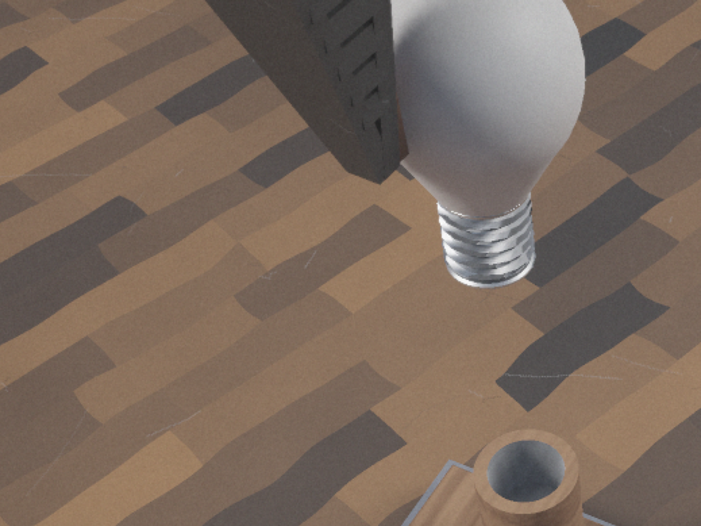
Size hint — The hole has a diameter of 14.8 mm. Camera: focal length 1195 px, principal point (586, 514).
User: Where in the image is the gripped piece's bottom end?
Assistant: (490, 261)
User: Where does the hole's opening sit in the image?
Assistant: (525, 470)
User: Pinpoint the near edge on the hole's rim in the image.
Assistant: (530, 501)
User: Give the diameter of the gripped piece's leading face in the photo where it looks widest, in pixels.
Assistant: 88
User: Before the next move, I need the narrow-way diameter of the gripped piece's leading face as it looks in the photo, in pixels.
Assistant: 58
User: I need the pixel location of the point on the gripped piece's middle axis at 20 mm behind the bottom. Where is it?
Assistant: (479, 149)
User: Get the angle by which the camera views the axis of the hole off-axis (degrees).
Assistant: 38
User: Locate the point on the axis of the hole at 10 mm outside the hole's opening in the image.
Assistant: (521, 437)
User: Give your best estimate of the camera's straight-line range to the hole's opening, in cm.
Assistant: 22.6 cm
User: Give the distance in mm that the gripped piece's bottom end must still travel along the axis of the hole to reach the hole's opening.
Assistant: 52.9 mm
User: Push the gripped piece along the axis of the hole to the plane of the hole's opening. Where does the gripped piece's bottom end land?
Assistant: (521, 471)
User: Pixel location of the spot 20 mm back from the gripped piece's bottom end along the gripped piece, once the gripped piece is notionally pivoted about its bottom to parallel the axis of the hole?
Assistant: (474, 153)
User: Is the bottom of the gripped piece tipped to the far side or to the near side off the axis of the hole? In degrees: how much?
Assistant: 2° to the near side
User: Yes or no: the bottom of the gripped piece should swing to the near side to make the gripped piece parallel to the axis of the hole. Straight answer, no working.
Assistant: no
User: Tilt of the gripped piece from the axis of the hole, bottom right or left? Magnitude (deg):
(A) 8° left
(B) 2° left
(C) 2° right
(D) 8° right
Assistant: B
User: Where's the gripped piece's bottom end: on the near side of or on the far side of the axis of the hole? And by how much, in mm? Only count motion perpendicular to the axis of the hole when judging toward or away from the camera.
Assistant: 0.0 mm
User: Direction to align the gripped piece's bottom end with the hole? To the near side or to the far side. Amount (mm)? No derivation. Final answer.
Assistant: 0.0 mm
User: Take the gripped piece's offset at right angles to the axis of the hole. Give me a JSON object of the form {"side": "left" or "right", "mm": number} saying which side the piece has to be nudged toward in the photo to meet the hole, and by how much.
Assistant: {"side": "right", "mm": 0.8}
